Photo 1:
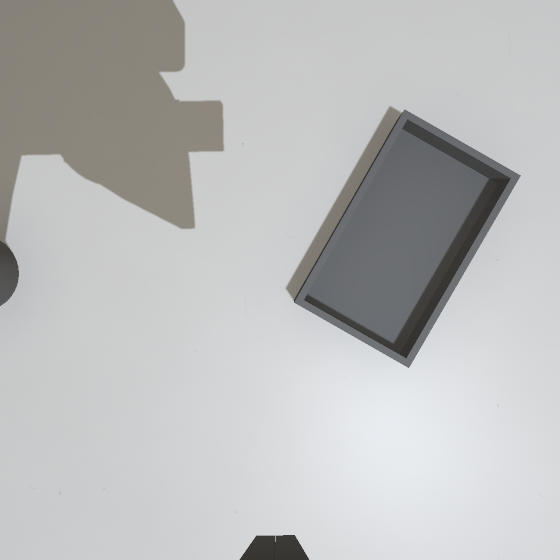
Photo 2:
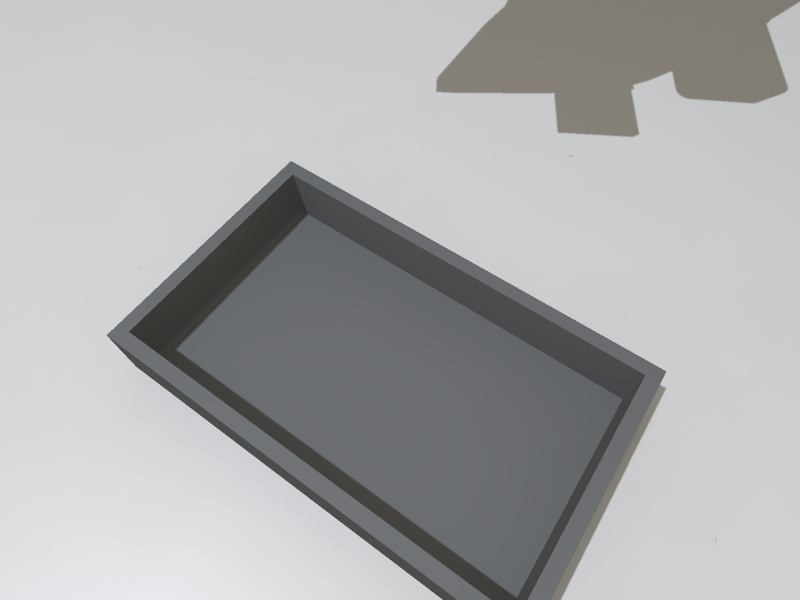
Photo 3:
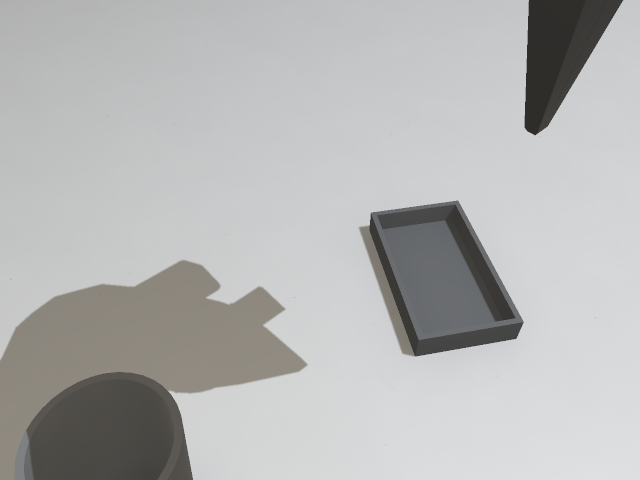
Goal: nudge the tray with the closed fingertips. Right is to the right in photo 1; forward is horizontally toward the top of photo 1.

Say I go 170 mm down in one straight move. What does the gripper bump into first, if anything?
Nothing
